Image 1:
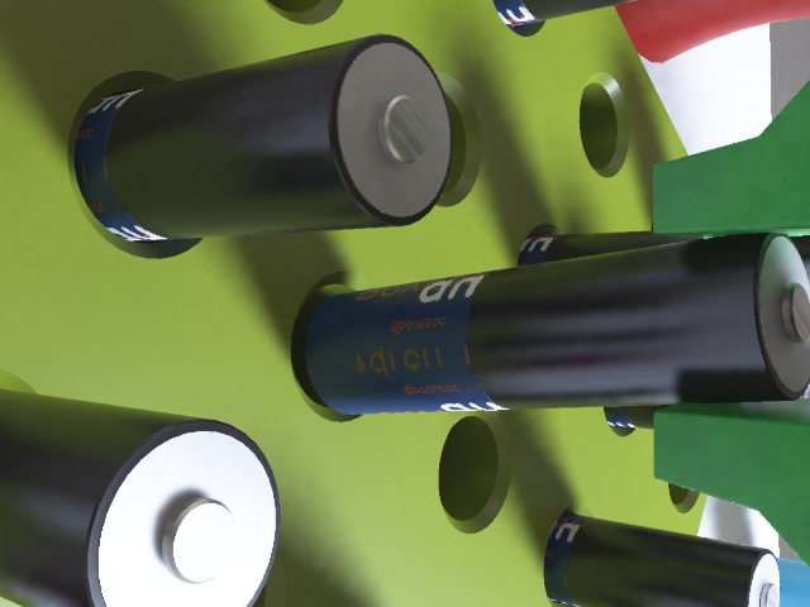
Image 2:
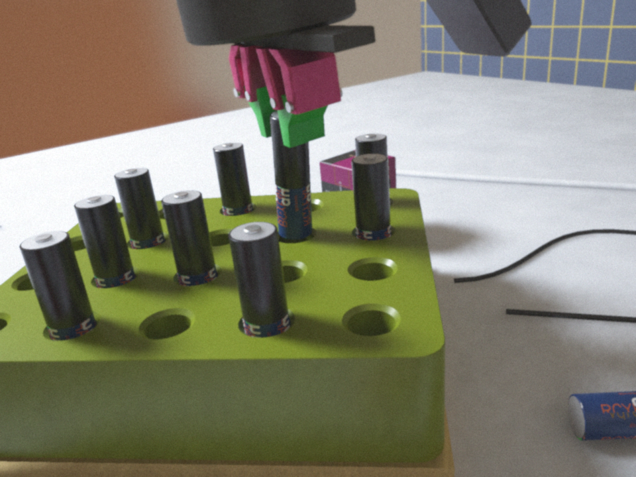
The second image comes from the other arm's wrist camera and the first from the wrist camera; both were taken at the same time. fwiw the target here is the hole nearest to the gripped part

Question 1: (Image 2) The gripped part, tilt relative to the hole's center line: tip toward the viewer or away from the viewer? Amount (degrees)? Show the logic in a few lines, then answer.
Tip at x=295, y=231
30 mm back along its center line: x=292, y=180
If it were straight, that would be at x=289, y=178
The difference has a component of 1.8 px toward the viewer
At about 0.61 px/mm, that's 1.8 / 0.61 = 3.0 mm
Its tail end leans asin(3.0 / 30) = 6° that way, so its tip points away from the viewer
So: away, 6 deg
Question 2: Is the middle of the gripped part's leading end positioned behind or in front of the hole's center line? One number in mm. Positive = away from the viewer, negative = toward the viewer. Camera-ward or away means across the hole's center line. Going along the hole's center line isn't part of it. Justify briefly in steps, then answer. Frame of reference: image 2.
Image 2: tip at x=295, y=231, hole at x=295, y=234
Image 1: tip at x=347, y=353, hole at x=346, y=346
Let g be the gap along the axis, d the offset away from image 2's camera, and s the offset to the right in image 2
s ≈ 0.2 mm
In image 2 it looks 1.5 mm out along the axis: 0.91 g + 0.4 d = 1.5
In image 1 it looks 1.1 mm across the axis (down is positive): 0.94 d - 0.33 s = 1.1
Solving: g = 1.1 mm, d = 1.2 mm
So: 1.2
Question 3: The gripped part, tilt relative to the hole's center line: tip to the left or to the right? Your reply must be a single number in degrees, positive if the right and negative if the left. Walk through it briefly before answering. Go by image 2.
Tip at x=295, y=231
30 mm back along its center line: x=292, y=180
If it were straight, that would be at x=289, y=178
The difference has a component of 3.0 px to the right
At about 1.94 px/mm, that's 3.0 / 1.94 = 1.5 mm
Its tail end leans asin(1.5 / 30) = 3° that way, so its tip points to the left
So: -3
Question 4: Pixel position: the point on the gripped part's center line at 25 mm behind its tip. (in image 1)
x=482, y=341
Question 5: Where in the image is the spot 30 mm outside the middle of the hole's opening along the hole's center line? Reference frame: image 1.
x=511, y=355
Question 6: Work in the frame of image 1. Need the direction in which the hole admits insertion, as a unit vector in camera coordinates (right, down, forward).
[-0.77, -0.01, 0.64]
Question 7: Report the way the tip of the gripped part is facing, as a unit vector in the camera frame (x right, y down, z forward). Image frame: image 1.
[-0.76, 0.10, 0.65]
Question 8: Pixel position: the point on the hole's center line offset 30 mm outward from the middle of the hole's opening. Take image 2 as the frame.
x=289, y=181
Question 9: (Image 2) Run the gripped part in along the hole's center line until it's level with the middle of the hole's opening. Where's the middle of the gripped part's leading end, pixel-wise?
x=295, y=233
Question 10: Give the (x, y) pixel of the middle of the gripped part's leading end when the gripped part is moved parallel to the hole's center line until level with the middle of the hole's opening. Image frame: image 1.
x=342, y=353
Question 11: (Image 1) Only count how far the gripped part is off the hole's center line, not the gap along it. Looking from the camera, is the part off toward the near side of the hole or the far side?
Near side
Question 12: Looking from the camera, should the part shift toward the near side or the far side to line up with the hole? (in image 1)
Far side
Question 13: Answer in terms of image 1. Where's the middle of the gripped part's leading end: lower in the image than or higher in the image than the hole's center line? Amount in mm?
lower, 1.1 mm
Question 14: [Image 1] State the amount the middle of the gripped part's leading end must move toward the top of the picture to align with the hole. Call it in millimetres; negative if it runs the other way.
1.1
